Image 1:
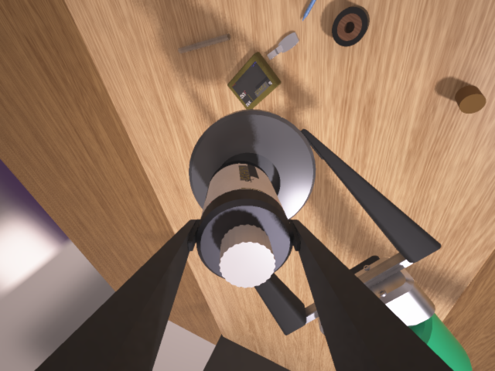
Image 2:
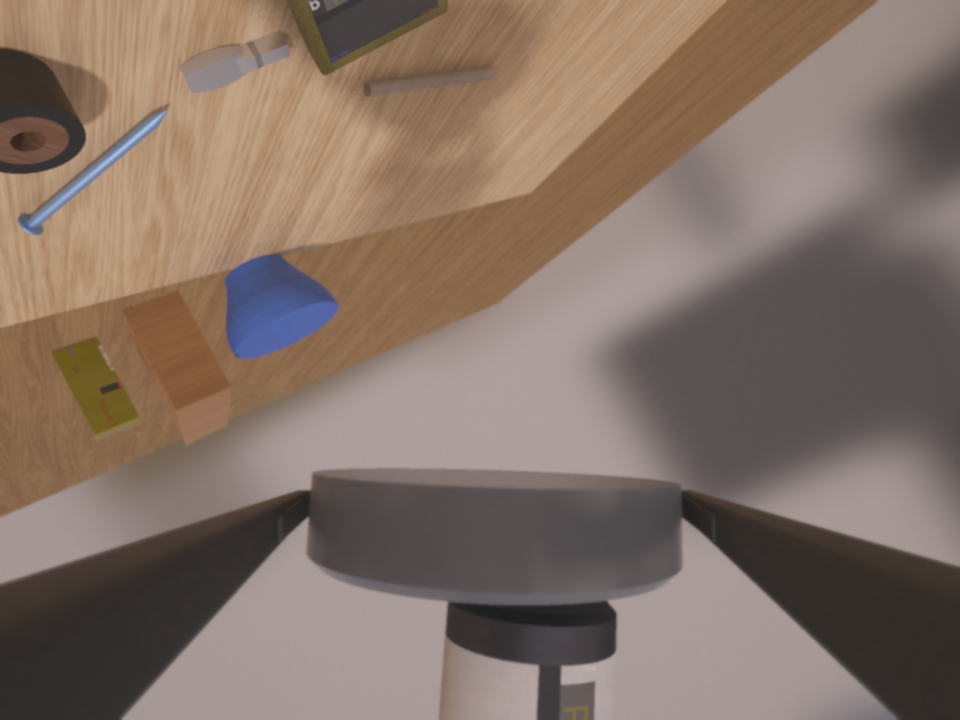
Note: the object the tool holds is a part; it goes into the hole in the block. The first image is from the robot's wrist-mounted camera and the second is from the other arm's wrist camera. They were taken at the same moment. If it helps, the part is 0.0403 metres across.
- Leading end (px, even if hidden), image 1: [239, 189]
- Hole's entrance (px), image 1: [247, 184]
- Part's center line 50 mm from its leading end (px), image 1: [243, 229]
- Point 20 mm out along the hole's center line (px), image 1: [248, 196]
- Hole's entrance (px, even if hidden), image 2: [515, 560]
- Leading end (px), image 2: [531, 594]
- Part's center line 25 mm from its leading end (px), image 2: [525, 708]
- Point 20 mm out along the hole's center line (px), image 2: [514, 650]
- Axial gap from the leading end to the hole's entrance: 8 mm
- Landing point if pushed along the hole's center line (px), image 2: [532, 558]
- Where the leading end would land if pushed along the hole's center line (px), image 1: [240, 185]

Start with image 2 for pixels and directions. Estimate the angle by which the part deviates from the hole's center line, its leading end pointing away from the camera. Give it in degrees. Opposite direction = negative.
2

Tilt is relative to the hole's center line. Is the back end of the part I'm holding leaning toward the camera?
Yes.

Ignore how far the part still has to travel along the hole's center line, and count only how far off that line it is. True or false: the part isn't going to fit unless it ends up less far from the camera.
True

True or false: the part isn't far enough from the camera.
False

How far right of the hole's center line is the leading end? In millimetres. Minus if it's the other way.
4

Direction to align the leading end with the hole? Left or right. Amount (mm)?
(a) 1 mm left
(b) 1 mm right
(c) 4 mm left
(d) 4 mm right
c

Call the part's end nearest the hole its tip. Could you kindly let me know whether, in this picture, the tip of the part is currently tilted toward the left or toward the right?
The tip is tilted toward the right.

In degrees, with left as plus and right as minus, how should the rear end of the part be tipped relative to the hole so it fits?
-2°

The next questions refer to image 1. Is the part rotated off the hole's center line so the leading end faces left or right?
Left

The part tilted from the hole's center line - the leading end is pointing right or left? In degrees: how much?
Left, 3°
